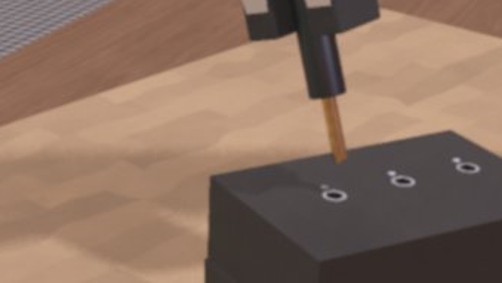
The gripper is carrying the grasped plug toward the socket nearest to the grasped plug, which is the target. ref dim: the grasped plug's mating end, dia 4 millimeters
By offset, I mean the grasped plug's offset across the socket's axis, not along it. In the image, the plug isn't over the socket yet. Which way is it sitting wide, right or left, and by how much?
Right, 1 mm
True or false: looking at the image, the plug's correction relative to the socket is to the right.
False
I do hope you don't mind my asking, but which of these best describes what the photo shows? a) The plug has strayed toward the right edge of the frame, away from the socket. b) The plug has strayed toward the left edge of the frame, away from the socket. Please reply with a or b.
a
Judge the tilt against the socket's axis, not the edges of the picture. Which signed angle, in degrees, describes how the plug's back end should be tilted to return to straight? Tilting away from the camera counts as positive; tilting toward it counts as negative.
-9°
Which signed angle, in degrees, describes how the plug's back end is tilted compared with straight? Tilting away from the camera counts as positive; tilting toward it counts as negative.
+9°
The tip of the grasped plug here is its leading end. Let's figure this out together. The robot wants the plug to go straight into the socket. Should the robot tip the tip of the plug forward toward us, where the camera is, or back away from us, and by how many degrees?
Back away from us, 9 degrees.
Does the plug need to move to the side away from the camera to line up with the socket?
No
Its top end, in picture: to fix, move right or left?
right
